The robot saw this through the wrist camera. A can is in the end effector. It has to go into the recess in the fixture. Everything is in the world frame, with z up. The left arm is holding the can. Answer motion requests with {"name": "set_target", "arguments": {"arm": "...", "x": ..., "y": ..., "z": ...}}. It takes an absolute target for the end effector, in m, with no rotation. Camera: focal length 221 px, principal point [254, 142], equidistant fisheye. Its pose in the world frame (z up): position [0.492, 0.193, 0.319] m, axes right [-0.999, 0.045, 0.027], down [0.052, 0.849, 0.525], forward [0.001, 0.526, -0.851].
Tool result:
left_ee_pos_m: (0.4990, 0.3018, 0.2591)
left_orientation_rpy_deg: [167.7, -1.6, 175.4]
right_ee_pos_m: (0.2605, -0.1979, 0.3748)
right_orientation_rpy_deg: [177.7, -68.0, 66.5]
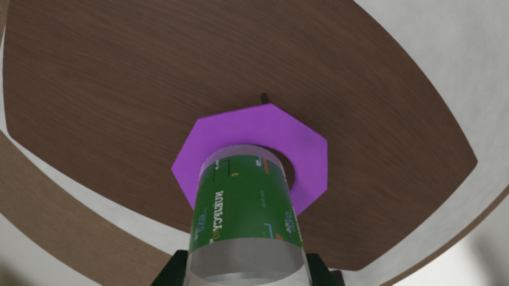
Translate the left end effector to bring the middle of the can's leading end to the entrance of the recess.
{"name": "set_target", "arguments": {"arm": "left", "x": 0.4901, "y": 0.3105, "z": 0.2547}}

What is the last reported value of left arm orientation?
[167.7, -1.6, 175.4]
